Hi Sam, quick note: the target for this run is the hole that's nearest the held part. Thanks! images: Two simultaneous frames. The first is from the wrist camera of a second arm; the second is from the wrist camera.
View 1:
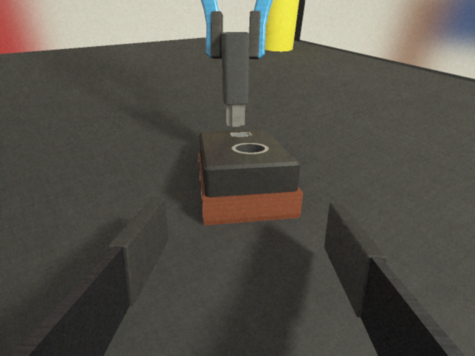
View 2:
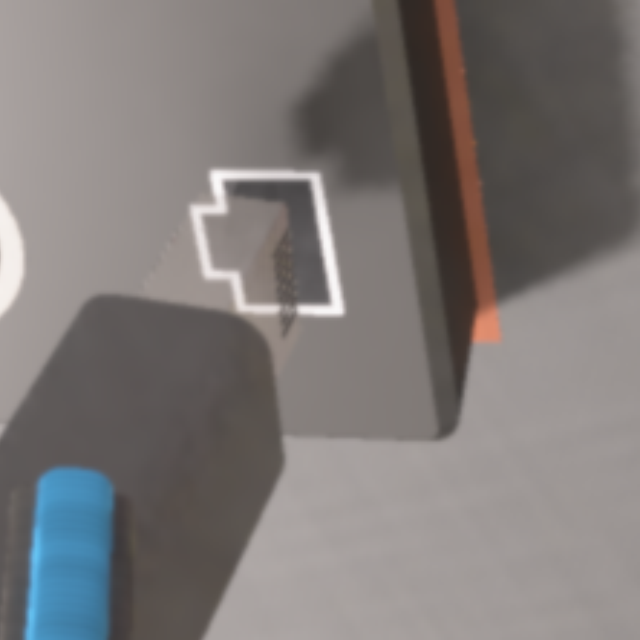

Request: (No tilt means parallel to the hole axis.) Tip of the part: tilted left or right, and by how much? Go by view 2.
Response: Right by 7.9°
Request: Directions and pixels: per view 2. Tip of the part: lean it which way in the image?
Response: Left
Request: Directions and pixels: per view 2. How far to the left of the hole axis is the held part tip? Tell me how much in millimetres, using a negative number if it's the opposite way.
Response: 1.4
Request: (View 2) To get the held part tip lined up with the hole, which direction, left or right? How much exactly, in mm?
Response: 1.4 mm right
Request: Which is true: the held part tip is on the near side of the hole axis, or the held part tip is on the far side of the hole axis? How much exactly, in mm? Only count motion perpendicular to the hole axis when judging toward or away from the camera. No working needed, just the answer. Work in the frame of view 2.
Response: 3.4 mm to the near side
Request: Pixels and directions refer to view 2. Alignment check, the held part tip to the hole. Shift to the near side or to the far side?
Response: far side
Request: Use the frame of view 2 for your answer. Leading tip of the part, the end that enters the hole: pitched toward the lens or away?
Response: Toward the lens
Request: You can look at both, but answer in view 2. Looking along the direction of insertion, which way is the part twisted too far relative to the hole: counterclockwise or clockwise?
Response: clockwise
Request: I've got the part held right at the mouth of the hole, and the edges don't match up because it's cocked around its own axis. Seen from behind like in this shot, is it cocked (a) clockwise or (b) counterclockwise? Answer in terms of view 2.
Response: a
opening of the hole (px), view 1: (240, 134)
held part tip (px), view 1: (235, 124)
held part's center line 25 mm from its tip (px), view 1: (235, 85)
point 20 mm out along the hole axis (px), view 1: (241, 103)
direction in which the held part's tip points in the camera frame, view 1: [0.01, 0.86, 0.52]
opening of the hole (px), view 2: (277, 243)
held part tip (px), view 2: (252, 260)
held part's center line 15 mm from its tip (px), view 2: (184, 384)
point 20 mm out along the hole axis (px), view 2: (228, 413)
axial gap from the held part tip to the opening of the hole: 7.0 mm
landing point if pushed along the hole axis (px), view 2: (269, 204)
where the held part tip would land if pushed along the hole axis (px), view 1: (235, 134)
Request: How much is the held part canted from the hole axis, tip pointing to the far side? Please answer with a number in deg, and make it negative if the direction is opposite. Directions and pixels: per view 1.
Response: 8.1
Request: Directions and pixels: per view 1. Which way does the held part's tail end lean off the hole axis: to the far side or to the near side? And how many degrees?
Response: 8.1° to the near side
